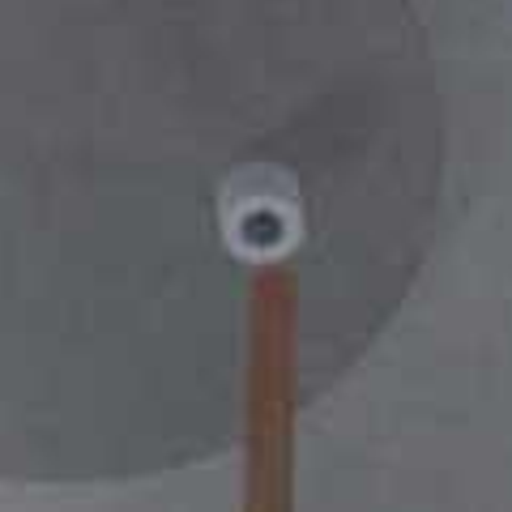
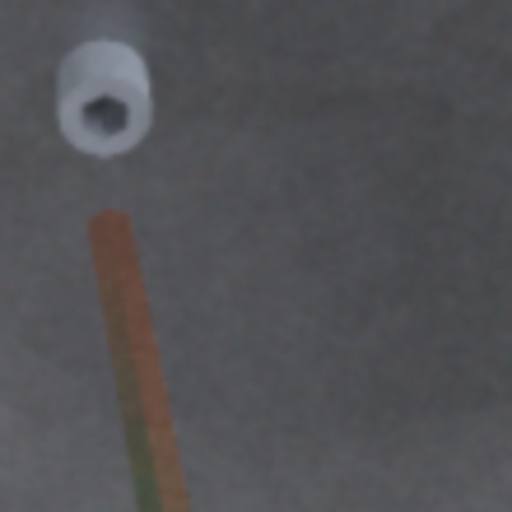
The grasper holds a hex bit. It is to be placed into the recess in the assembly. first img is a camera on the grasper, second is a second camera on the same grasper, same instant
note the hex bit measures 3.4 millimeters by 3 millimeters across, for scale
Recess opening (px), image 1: [262, 229]
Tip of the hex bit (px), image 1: [273, 281]
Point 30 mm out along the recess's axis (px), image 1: [285, 476]
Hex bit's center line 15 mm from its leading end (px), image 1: [270, 400]
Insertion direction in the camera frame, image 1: [0.03, -0.46, 0.89]
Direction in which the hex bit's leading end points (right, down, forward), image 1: [0.10, -0.42, 0.90]
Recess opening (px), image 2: [105, 116]
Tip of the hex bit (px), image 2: [109, 225]
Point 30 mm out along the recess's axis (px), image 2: [128, 385]
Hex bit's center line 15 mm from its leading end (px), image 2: [137, 370]
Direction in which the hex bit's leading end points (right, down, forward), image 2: [-0.10, -0.52, 0.85]
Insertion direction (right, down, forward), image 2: [-0.03, -0.49, 0.87]
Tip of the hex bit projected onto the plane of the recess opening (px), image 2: [102, 142]
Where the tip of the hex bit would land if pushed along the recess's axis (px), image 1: [265, 206]
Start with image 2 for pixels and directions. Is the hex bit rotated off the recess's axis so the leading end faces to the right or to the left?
Left
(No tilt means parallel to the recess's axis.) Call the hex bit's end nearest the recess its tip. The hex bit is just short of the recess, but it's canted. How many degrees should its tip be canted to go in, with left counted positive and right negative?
-4°
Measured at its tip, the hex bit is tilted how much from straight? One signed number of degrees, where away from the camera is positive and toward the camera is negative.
-2°
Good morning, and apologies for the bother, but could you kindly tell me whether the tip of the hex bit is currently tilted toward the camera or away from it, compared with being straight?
Toward
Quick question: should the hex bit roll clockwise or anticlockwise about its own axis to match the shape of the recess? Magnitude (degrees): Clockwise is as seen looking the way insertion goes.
Can't tell exactly from this view: somewhere between 31 deg clockwise and 3 deg clockwise. I'd look again from closer, or from another side.
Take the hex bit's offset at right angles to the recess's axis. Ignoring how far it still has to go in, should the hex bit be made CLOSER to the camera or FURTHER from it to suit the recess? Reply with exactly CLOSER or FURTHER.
CLOSER
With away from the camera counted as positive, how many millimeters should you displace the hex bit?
-2.2 mm
